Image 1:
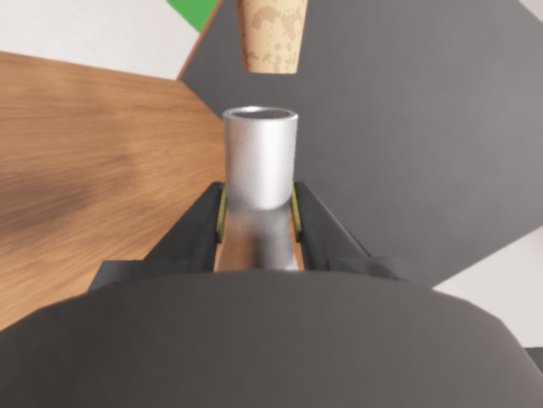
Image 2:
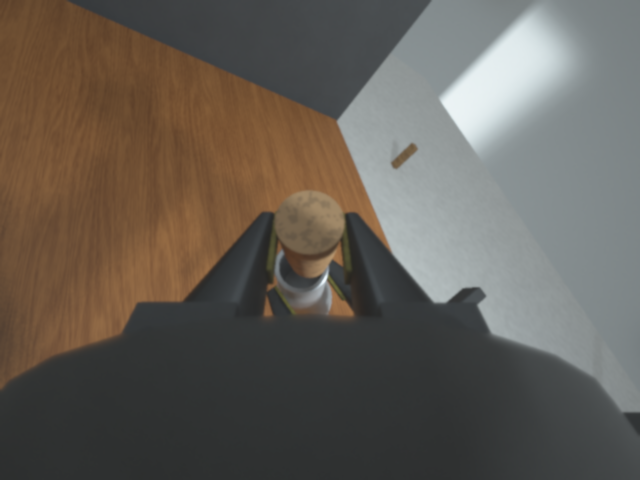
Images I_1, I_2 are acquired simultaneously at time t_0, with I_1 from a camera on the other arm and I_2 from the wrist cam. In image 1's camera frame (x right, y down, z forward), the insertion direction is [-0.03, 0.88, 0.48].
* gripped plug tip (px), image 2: (309, 259)
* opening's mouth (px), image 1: (260, 112)

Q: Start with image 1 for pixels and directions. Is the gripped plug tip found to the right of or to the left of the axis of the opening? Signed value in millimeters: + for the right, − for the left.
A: +2.1

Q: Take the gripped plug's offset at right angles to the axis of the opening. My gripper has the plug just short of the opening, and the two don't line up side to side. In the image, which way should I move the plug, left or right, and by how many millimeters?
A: Left, 2.1 mm
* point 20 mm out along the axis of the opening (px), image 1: (261, 25)

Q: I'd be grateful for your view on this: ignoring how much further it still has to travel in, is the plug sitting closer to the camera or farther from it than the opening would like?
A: closer
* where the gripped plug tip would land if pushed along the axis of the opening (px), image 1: (268, 114)
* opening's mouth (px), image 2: (301, 266)
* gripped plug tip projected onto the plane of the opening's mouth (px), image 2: (309, 267)
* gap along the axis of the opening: 10.3 mm
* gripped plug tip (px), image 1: (269, 71)
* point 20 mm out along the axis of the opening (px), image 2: (300, 248)
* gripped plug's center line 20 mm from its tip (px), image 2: (309, 237)
